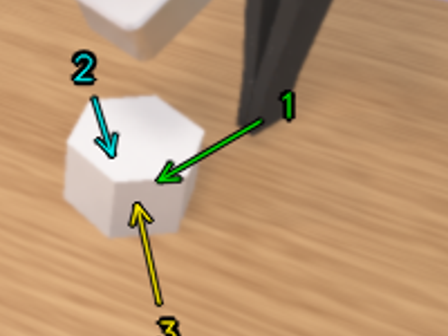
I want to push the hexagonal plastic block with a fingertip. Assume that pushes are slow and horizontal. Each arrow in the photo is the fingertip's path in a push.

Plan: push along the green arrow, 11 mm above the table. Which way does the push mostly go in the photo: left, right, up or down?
left

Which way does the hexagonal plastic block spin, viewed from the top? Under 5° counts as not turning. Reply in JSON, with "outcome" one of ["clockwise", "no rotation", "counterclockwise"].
{"outcome": "clockwise"}
